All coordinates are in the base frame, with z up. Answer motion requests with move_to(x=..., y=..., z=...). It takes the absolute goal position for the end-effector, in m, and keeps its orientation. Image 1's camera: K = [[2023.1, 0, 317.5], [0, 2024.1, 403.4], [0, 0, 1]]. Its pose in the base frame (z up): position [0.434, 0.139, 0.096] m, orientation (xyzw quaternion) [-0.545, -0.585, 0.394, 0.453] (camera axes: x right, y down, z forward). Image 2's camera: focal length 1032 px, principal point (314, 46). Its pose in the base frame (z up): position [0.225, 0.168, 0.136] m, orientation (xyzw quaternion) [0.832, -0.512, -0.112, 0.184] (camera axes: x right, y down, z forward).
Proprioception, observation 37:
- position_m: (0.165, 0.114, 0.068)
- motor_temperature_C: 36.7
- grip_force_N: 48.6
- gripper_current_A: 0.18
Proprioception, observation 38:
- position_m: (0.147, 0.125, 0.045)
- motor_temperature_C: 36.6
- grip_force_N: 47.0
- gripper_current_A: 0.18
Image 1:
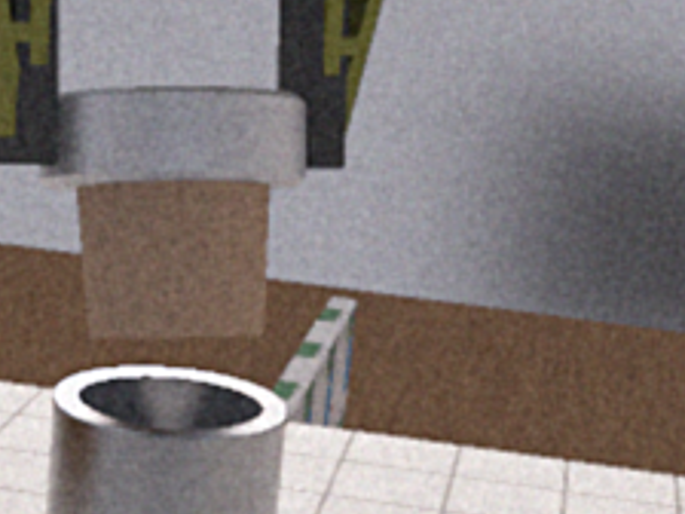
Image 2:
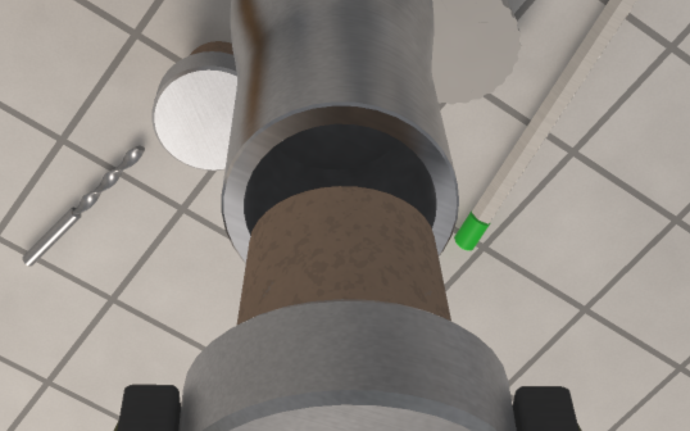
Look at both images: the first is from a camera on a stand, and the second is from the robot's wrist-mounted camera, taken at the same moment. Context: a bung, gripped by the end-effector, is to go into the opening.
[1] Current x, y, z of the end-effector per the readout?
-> (0.147, 0.125, 0.045)

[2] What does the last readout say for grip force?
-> 47.0 N

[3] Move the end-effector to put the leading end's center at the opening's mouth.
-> move_to(x=0.147, y=0.125, z=0.035)

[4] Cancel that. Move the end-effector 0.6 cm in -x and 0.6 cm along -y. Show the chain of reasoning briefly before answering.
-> Now at (0.147, 0.125, 0.045)
Move by (-0.006, -0.006, 0.000)
x: 0.147 - 0.006 = 0.141
y: 0.125 - 0.006 = 0.119
z: 0.045 + 0.000 = 0.045
=> move_to(x=0.141, y=0.119, z=0.045)
